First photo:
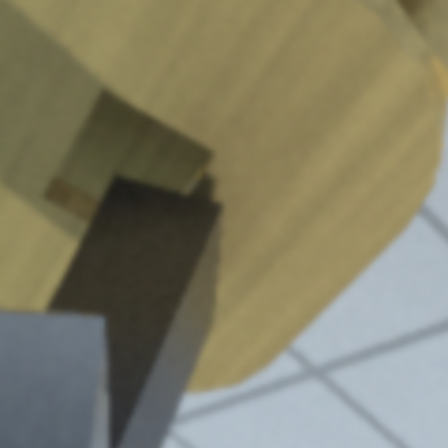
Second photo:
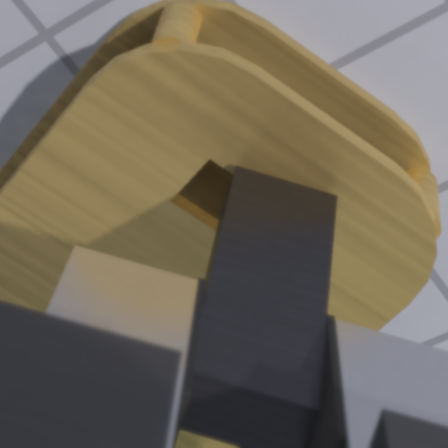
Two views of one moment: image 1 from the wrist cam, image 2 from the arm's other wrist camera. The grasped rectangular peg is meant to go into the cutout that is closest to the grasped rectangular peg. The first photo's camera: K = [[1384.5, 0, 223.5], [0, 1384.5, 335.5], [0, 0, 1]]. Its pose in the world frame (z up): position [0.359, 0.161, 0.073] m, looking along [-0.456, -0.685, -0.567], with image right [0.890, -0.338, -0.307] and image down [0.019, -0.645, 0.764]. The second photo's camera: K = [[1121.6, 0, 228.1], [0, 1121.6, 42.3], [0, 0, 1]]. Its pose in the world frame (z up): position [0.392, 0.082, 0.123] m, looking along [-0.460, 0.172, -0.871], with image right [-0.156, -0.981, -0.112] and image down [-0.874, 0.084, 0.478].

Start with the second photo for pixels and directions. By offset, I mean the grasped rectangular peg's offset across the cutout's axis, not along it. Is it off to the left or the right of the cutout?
right
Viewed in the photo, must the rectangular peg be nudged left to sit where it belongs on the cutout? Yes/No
Yes
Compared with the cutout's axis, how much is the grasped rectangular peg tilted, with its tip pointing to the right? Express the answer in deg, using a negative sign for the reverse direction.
1.4
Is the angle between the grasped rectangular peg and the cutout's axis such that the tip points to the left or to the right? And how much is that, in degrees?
right, 1.4°
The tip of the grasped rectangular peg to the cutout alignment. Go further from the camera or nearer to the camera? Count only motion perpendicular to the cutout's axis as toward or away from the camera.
further
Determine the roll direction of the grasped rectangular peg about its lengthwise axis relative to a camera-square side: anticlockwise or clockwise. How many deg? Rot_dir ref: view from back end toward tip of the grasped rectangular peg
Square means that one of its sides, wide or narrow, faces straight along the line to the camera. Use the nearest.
clockwise, 8.5°
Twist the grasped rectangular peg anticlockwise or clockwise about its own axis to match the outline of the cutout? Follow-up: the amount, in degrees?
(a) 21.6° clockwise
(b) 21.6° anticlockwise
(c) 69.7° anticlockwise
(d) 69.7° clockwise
a
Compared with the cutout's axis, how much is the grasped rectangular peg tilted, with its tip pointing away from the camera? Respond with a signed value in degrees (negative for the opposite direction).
0.6
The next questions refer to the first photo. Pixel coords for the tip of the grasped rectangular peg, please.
x=166, y=250
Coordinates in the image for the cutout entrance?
x=125, y=176
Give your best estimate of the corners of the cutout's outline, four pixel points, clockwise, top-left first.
x=102, y=87, x=217, y=153, x=144, y=254, x=41, y=197
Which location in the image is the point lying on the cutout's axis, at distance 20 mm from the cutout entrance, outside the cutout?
x=6, y=414
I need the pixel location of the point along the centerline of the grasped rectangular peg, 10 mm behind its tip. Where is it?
x=116, y=361
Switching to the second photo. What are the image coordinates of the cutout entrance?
x=233, y=209
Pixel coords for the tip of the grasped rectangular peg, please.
x=278, y=204
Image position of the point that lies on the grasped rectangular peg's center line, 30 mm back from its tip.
x=247, y=390
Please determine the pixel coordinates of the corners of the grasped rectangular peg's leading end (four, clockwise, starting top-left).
x=236, y=165, x=337, y=195, x=318, y=243, x=220, y=214
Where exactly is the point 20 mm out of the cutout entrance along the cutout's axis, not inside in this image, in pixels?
x=213, y=323
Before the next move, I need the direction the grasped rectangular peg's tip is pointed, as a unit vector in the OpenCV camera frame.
[0.14, -0.47, 0.87]
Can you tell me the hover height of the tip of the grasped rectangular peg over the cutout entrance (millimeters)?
1.4 mm
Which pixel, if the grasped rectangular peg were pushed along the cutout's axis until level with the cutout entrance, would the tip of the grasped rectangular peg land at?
x=278, y=197
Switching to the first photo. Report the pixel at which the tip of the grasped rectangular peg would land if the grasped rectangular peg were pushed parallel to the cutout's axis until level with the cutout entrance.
x=173, y=236
